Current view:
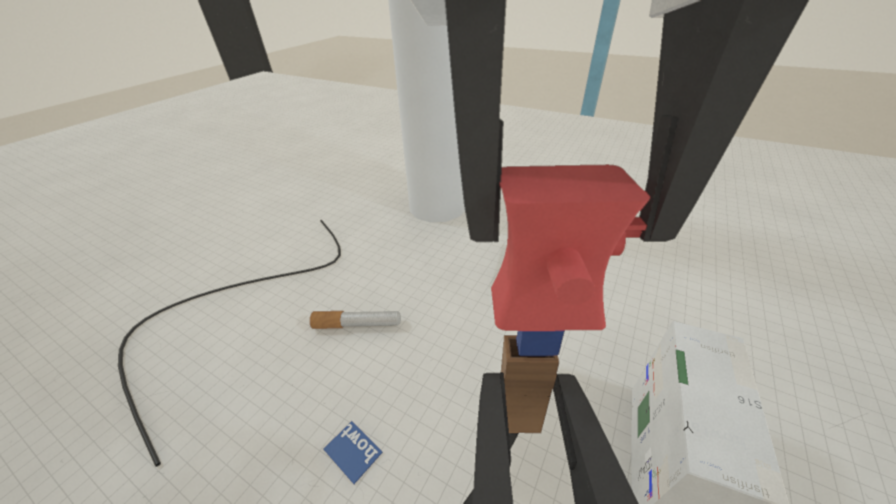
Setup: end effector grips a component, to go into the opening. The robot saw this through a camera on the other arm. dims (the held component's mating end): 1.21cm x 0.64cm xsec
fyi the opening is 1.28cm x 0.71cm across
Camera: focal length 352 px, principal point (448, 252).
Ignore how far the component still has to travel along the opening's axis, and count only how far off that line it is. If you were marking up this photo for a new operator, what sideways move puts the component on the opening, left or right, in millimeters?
Left, 2 mm
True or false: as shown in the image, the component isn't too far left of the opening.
True
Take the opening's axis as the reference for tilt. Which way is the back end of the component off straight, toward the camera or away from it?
Away from the camera, by 2°.
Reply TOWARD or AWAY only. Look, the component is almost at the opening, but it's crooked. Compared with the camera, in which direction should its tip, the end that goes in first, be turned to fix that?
AWAY
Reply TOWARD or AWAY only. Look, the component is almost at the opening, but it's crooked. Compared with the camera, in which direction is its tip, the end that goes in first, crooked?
TOWARD
